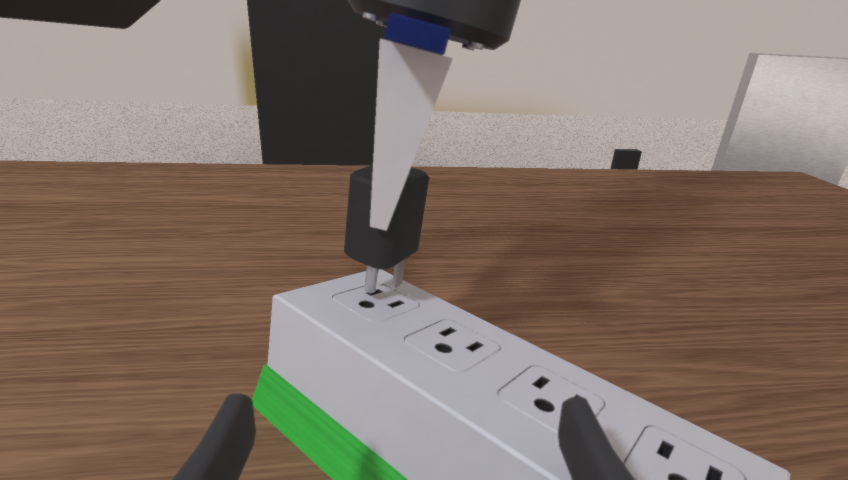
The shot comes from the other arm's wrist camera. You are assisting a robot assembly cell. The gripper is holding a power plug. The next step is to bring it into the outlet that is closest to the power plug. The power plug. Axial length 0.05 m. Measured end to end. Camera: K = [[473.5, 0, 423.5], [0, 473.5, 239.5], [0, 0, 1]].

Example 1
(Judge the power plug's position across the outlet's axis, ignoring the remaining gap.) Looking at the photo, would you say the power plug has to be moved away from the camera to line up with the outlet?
No
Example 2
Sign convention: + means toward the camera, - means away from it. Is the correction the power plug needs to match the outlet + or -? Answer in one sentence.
The correction is +.
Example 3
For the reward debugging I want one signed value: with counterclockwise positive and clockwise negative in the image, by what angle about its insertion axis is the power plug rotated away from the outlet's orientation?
11°
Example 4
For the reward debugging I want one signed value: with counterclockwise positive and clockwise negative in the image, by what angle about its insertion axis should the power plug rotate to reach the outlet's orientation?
-11°
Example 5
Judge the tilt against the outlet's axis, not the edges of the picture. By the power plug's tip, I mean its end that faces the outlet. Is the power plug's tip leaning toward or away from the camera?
It's leaning away from the camera.
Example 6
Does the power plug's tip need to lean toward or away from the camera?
It needs to lean toward the camera.
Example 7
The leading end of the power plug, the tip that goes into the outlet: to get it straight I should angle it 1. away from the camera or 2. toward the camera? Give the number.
2
